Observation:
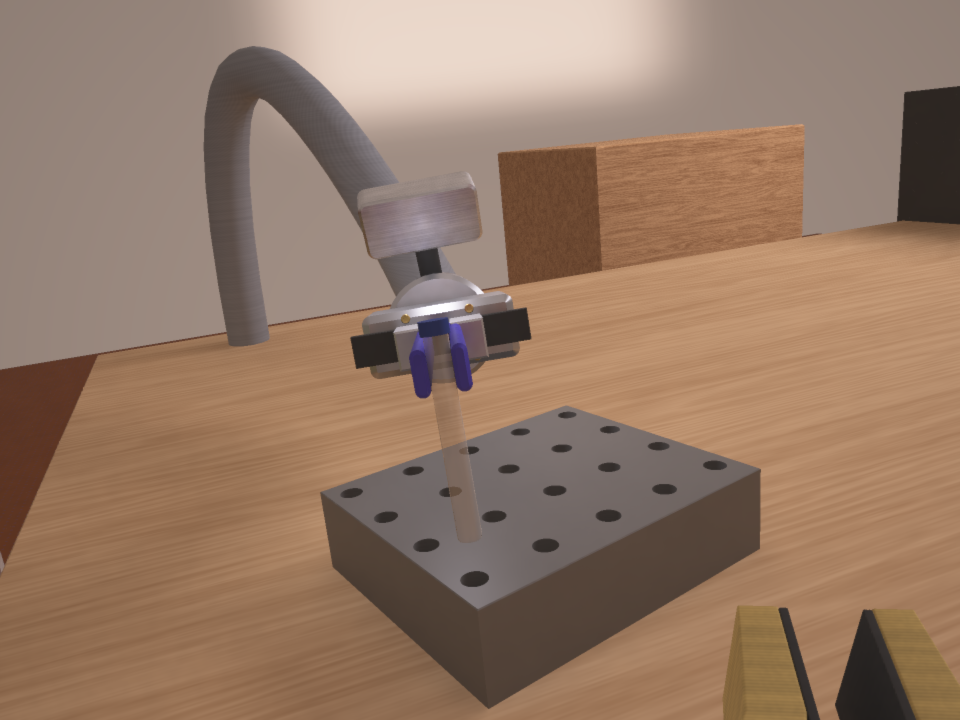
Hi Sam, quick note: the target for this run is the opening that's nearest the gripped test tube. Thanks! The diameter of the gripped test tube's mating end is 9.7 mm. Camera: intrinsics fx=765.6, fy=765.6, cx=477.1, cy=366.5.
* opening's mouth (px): [474, 578]
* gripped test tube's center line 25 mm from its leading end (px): [459, 476]
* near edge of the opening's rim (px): [475, 587]
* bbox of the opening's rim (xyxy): [460, 571, 489, 587]
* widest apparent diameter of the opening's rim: 29 px
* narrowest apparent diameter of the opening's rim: 16 px
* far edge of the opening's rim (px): [473, 571]
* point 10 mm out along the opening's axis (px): [472, 556]
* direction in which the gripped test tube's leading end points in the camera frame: [0.16, 0.98, 0.14]
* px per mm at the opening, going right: 2.6
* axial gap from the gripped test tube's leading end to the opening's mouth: 15 mm
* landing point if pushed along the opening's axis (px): [474, 572]
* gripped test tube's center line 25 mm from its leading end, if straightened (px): [463, 479]
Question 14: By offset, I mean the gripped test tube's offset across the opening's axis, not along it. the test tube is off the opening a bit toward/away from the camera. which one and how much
away, 5 mm
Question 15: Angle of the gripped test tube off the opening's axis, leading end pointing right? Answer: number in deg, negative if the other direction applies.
3
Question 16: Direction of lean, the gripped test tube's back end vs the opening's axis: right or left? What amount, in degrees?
3 degrees left
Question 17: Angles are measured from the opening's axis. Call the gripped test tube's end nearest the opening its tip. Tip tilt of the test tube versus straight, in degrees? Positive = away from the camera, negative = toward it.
-8°
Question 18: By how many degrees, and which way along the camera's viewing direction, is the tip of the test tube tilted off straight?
8° toward the camera
